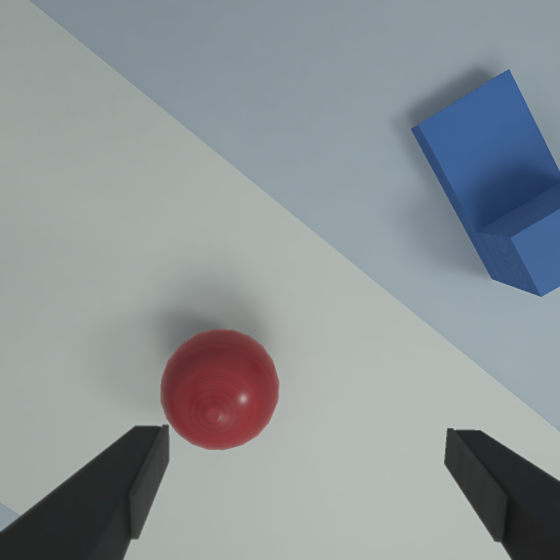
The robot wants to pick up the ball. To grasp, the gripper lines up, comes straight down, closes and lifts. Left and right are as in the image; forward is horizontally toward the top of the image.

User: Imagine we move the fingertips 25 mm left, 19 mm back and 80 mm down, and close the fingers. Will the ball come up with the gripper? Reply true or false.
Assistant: true

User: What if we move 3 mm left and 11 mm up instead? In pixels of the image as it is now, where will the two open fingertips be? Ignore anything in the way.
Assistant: (146, 467) and (449, 470)

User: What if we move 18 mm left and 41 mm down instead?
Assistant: (143, 380) and (349, 383)

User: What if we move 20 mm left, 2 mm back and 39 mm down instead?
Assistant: (133, 389) and (341, 392)

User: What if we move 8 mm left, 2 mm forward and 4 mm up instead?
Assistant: (131, 442) and (419, 446)

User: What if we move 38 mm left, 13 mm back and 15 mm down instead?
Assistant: (49, 460) and (292, 462)

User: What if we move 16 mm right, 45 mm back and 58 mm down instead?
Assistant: (247, 473) and (424, 475)
